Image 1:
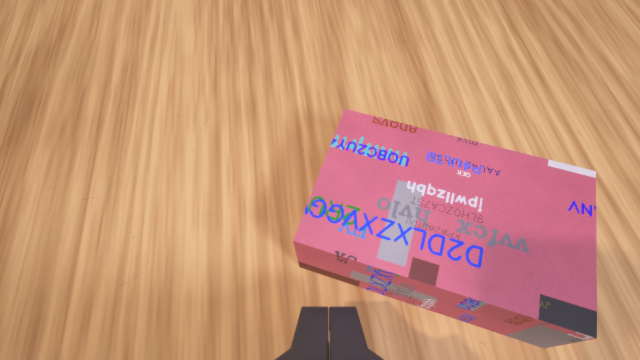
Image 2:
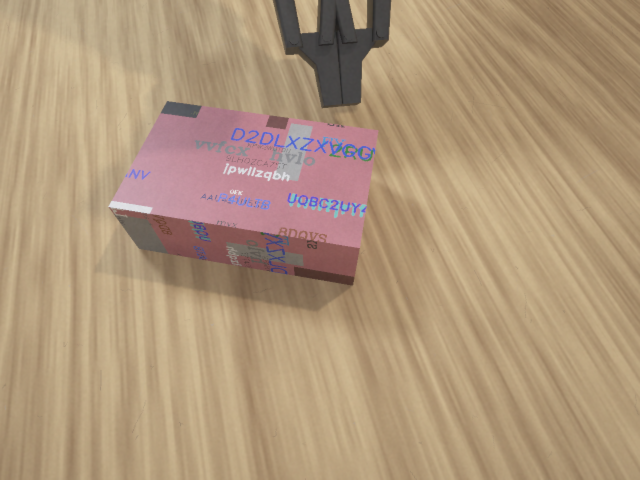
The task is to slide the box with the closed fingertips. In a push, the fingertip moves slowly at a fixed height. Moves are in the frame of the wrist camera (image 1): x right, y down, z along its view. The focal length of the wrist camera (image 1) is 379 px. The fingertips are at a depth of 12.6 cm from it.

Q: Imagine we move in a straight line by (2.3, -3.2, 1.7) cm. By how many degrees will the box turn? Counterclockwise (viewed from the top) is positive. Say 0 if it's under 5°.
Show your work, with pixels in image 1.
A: The push goes from (328, 321) to (389, 220).
In image 1, it goes mostly up.
The center of mass is at (438, 222). Projected to the push's height, it's at (445, 212).
The push's line passes left of the center of mass.
Pushing up, left of the center of mass, turns it clockwise.
Answer: -13
